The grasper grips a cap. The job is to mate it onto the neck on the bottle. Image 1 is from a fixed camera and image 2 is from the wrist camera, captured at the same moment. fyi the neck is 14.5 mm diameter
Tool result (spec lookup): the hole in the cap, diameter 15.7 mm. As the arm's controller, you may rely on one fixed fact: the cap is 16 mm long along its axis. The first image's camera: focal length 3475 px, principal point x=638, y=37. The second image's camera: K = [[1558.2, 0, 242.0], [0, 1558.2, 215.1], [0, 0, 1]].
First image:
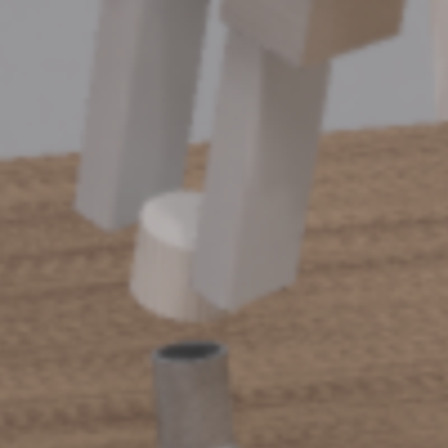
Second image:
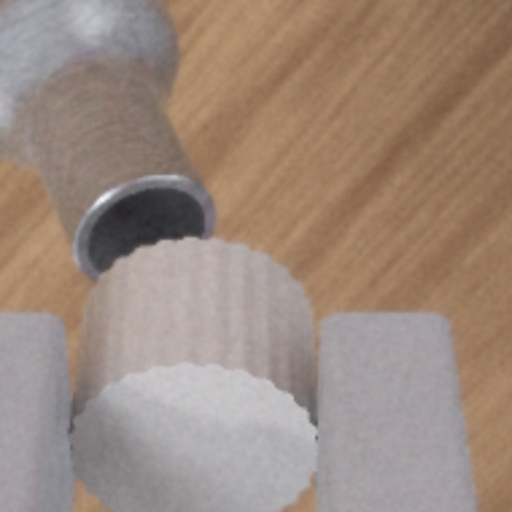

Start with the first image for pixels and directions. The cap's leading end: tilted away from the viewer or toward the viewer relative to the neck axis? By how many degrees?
away, 17°
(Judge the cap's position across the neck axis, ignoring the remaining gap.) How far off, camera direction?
2 mm too far from the camera.
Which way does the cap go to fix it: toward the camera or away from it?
Toward the camera, 2 mm.
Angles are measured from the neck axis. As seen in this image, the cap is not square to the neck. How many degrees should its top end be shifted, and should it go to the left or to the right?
11 degrees, to the left
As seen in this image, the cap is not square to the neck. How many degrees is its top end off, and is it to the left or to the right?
11 degrees, to the right
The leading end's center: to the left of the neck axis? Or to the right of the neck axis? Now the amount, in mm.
right, 1 mm
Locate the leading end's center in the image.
x=187, y=291
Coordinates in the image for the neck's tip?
x=189, y=351
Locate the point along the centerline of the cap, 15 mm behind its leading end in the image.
x=197, y=223
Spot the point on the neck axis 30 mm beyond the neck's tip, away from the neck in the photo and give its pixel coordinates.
x=176, y=197
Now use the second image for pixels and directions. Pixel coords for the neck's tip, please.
x=146, y=235
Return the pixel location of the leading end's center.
x=198, y=325
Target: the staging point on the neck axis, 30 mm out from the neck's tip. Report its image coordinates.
x=257, y=469
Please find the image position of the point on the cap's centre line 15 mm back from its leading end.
x=194, y=446
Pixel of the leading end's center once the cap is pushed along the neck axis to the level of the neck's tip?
x=160, y=247
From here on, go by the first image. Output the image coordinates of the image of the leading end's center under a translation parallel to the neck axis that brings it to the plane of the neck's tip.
x=191, y=347
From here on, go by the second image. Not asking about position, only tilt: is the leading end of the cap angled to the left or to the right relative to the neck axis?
right
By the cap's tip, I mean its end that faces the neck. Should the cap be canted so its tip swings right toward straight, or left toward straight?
Left
